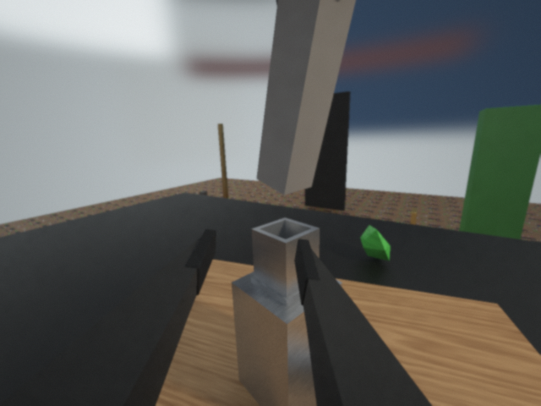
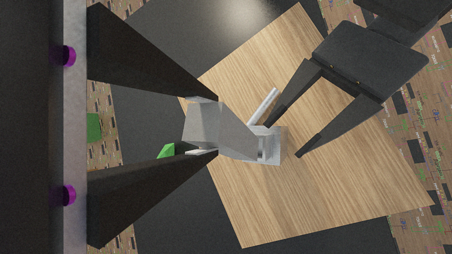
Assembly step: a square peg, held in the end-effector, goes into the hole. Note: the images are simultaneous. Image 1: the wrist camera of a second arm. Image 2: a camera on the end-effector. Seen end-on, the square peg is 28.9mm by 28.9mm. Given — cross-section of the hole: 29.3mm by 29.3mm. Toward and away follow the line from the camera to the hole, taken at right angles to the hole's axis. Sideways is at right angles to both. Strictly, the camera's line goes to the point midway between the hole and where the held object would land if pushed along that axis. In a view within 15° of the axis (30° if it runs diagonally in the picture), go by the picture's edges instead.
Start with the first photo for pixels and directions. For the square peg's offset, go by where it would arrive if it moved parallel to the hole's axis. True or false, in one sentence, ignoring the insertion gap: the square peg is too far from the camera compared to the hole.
False, it is not too far from the camera.
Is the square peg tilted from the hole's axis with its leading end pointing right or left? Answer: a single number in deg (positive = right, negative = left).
-10
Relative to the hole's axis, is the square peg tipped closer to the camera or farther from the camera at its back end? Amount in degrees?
13° closer
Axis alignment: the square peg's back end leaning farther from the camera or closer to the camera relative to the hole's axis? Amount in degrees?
13° closer
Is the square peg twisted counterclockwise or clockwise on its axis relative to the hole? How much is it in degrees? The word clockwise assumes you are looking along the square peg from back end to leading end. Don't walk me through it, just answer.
1° counterclockwise
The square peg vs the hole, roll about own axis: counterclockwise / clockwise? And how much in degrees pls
1° counterclockwise
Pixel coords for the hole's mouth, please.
(285, 228)
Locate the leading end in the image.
(283, 182)
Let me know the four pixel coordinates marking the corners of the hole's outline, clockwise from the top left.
(259, 228), (285, 219), (311, 228), (285, 239)
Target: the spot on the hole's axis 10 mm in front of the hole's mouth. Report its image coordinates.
(285, 216)
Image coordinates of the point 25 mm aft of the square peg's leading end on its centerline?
(289, 149)
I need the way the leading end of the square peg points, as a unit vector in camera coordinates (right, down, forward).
[-0.14, 0.88, 0.46]
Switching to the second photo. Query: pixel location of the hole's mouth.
(252, 147)
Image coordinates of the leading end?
(246, 149)
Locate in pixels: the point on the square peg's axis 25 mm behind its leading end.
(241, 145)
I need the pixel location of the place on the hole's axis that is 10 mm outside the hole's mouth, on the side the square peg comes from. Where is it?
(250, 148)
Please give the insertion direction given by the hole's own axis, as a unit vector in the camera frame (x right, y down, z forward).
[0.44, 0.00, 0.90]
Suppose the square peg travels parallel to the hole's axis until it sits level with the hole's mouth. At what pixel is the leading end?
(254, 146)
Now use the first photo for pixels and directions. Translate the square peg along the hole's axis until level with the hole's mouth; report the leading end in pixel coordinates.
(284, 230)
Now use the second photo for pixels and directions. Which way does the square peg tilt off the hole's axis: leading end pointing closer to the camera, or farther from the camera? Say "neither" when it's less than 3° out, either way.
farther
